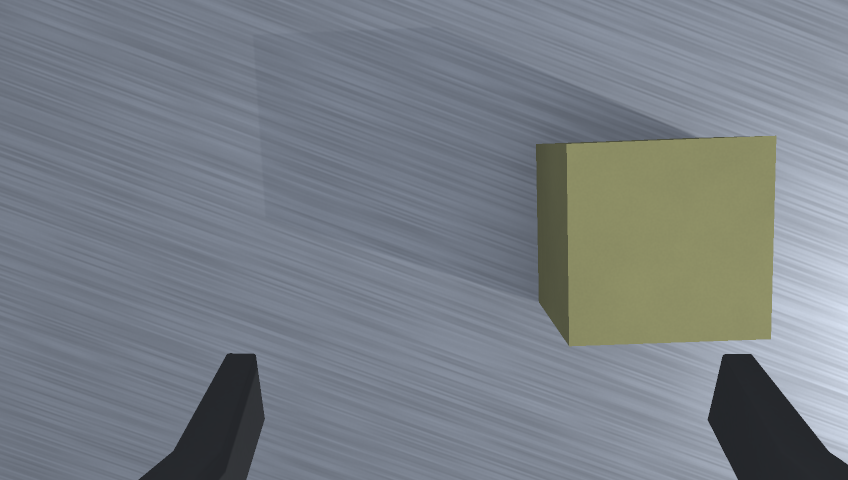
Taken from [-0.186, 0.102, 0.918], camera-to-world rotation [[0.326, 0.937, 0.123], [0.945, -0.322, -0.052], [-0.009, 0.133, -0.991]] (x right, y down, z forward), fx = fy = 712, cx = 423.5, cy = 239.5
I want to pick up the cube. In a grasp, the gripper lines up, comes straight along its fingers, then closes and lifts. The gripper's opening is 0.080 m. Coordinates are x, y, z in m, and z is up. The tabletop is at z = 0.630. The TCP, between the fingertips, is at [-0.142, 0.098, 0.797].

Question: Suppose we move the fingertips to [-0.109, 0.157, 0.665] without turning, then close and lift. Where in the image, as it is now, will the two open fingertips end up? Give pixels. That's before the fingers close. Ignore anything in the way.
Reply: [531, 295] and [752, 296]

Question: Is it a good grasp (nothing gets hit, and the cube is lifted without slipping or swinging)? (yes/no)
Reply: yes
